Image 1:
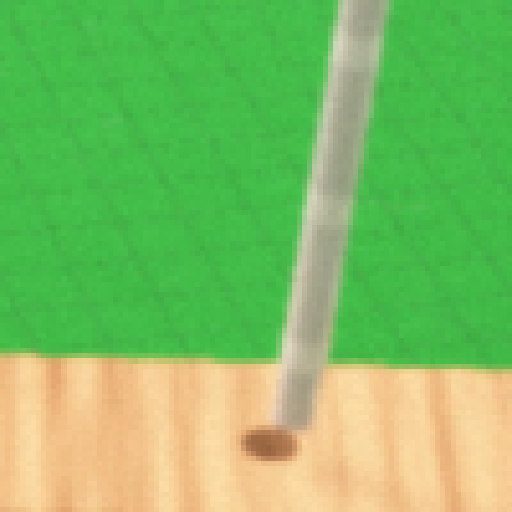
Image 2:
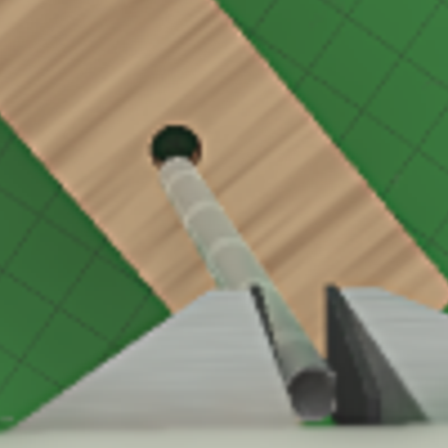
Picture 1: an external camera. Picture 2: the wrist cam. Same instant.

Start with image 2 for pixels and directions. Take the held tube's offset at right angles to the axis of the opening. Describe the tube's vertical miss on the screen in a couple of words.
Too far down

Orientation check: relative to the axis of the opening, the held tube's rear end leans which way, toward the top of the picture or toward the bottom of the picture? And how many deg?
down, 1.5°

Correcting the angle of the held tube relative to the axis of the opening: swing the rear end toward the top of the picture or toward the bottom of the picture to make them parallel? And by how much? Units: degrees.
up, 1.5°

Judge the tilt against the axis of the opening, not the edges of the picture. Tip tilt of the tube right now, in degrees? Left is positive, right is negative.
+4.4°

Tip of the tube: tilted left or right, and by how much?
Left by 4.4°
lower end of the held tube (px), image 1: (293, 420)
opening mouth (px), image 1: (270, 444)
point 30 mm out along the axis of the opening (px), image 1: (296, 158)
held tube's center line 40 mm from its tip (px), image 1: (362, 15)
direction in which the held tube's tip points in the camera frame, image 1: [-0.12, 0.81, 0.57]
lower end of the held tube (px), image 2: (177, 176)
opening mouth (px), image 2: (176, 150)
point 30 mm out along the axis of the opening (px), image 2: (190, 202)
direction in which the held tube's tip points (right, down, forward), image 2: [-0.08, -0.32, 0.94]
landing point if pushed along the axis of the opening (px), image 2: (176, 170)
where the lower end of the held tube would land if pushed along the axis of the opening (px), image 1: (290, 453)
